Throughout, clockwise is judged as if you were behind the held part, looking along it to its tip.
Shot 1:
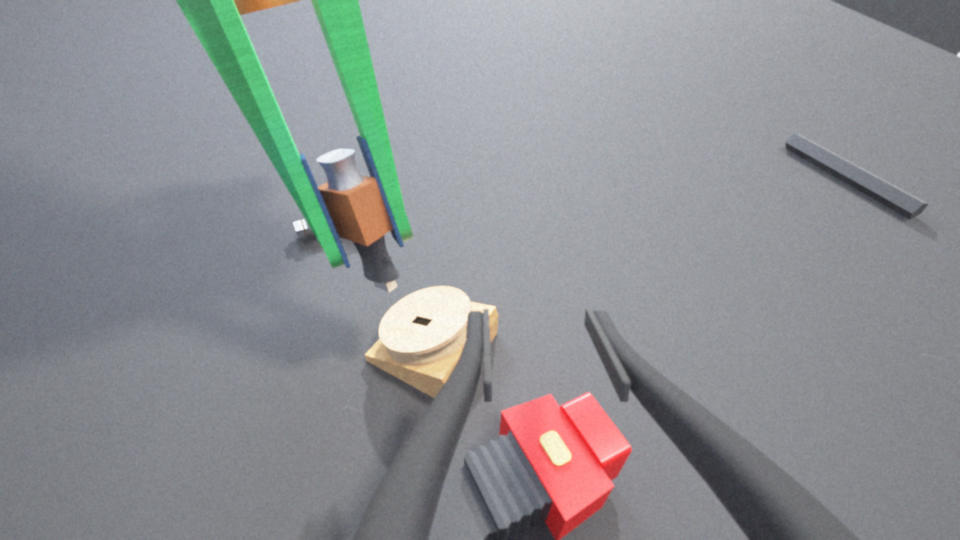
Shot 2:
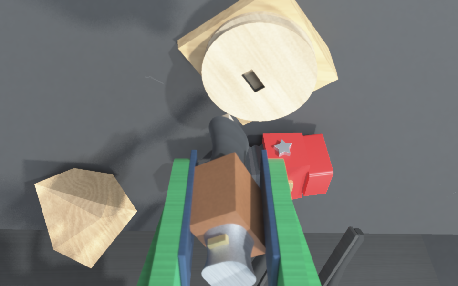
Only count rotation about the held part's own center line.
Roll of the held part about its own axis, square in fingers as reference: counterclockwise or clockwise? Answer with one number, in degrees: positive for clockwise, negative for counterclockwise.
-27
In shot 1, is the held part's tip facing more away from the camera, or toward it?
away
